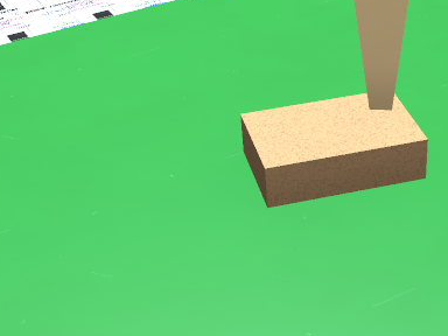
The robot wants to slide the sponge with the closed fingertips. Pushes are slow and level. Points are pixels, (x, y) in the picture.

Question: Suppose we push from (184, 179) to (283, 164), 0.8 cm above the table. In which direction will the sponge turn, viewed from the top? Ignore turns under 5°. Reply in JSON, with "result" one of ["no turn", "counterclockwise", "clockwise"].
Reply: {"result": "no turn"}
